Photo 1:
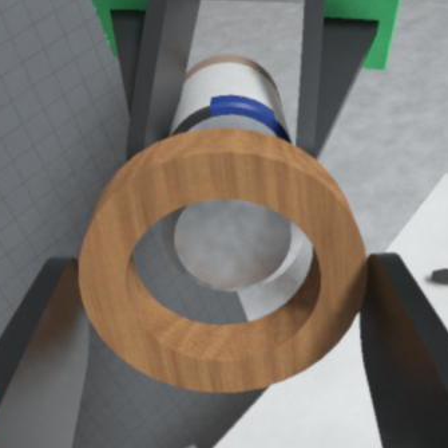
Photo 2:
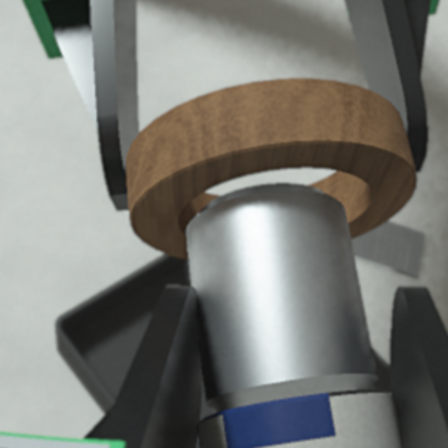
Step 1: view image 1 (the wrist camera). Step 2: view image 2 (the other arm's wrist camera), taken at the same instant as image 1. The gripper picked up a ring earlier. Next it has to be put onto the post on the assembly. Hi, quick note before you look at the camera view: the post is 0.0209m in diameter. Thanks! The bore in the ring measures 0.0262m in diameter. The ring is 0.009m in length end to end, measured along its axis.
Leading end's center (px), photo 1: (222, 253)
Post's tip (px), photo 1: (233, 239)
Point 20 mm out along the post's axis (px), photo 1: (236, 324)
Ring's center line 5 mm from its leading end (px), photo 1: (223, 272)
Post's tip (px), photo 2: (264, 210)
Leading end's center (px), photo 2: (275, 213)
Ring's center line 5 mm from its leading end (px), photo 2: (270, 179)
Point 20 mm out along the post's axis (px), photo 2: (246, 82)
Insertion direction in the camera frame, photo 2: [0.16, 0.88, -0.45]
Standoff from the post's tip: 0 mm
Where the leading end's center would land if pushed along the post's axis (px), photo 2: (275, 215)
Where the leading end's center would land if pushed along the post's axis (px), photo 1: (222, 252)

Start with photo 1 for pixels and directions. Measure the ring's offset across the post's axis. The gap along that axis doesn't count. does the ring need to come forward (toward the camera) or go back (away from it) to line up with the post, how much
forward, 2 mm

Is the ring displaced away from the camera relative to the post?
Yes
